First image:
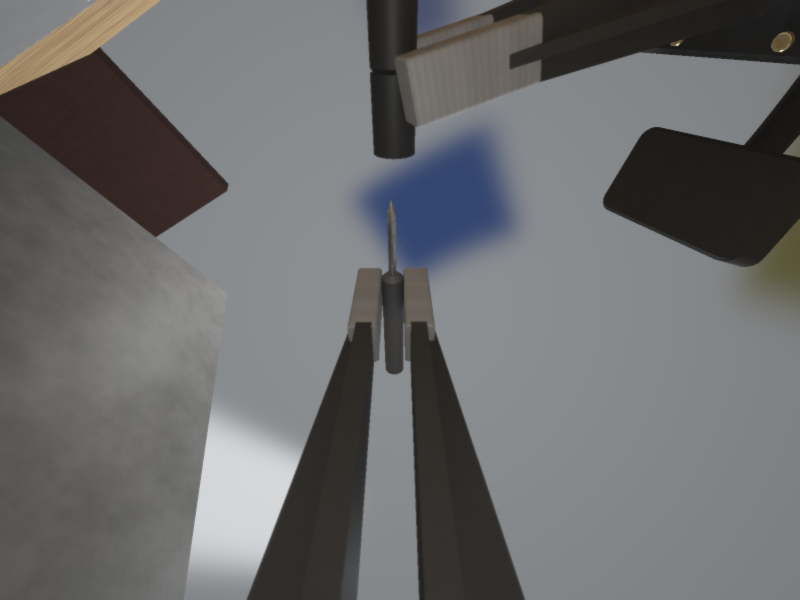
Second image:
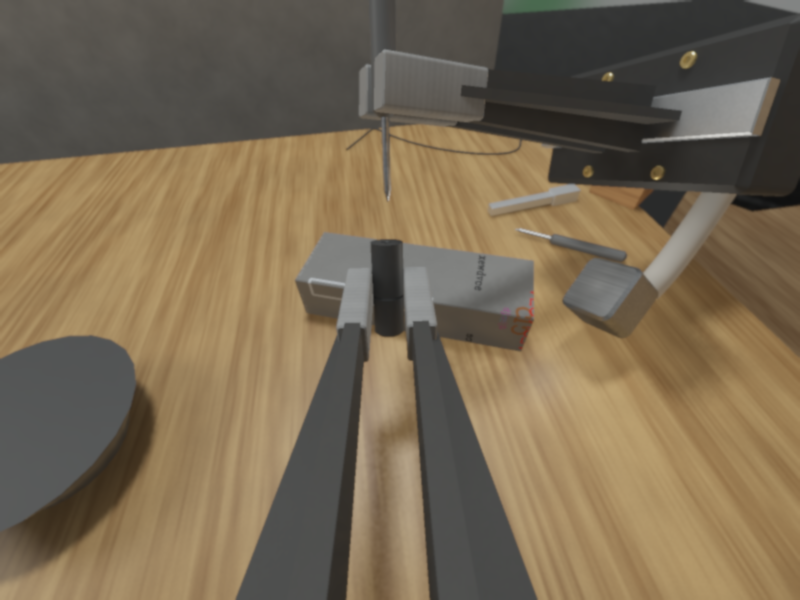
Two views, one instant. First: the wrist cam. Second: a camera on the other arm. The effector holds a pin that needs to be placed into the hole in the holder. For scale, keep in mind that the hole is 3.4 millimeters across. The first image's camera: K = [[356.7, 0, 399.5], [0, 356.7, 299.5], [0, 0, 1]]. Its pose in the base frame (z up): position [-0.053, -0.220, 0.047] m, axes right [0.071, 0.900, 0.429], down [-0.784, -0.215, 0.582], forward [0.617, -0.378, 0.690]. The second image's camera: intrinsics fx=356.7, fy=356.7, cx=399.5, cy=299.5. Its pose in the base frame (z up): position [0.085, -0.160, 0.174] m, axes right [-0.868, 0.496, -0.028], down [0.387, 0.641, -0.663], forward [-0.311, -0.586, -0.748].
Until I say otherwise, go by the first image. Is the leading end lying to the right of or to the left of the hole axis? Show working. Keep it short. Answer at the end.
Leading end at (391, 200), hole at (394, 152)
Gap along the axis ≈ 13.8 mm
Pushed straight in, it lands at (390, 154)
Its miss has a component of 4.3 px left
Scale that way ≈ 3.54 px/mm
Offset = 4.3 / 3.54 = 1.2 mm
Answer: left
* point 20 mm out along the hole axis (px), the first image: (395, 218)
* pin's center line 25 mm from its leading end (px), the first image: (392, 269)
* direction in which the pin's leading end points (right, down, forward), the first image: [0.00, -0.79, -0.61]
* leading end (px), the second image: (387, 201)
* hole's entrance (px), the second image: (386, 241)
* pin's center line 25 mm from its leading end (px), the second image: (385, 122)
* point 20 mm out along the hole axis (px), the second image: (384, 183)
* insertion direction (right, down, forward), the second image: [0.02, 0.93, 0.36]
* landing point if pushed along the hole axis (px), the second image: (388, 241)
